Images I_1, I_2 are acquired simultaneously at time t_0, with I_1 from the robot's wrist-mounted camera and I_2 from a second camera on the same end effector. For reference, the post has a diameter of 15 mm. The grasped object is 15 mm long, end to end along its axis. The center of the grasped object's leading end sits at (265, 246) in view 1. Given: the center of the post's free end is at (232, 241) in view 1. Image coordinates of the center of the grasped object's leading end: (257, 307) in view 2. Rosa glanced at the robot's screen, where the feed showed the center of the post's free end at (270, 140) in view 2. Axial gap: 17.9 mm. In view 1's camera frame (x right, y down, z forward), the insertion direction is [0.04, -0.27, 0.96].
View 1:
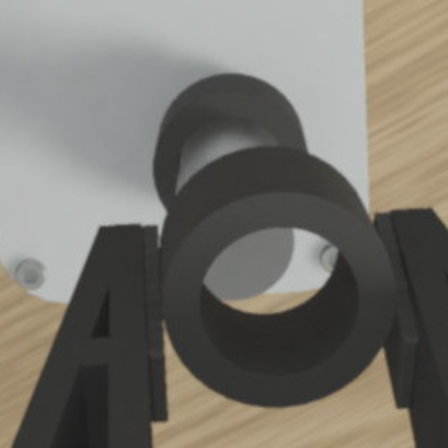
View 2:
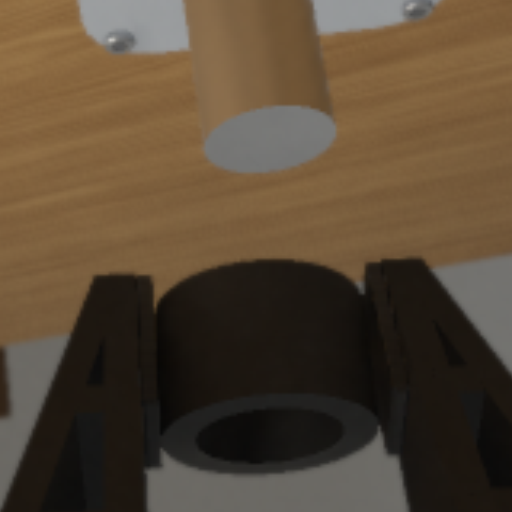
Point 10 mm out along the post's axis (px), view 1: (232, 267)
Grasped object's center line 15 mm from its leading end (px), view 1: (279, 302)
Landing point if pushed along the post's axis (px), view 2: (236, 164)
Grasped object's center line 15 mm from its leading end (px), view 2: (269, 435)

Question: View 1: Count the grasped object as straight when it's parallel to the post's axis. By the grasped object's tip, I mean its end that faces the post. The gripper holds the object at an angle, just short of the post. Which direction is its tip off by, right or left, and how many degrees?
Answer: Left, 3 degrees

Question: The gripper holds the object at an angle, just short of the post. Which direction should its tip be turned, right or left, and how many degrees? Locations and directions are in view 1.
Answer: Right, 3 degrees
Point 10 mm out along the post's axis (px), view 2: (283, 220)

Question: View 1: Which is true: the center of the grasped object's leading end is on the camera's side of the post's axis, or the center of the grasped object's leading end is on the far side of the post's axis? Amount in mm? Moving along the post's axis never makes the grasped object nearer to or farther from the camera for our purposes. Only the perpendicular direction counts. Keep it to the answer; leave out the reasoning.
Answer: Camera's side, 4.8 mm

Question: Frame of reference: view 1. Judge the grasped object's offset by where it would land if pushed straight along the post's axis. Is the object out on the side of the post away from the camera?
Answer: No

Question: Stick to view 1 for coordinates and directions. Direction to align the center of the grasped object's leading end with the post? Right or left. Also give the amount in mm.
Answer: Left, 3.7 mm

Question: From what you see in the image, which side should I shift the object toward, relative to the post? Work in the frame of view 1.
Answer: The left
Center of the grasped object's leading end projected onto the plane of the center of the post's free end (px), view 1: (261, 201)

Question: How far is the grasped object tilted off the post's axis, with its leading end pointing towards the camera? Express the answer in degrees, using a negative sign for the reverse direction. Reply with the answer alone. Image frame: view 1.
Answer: 4

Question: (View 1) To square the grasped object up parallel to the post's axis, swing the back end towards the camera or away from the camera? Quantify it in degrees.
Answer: Towards, 4°

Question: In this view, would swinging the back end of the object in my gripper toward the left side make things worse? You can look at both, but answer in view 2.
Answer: Yes

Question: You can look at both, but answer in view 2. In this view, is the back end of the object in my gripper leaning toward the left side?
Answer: Yes
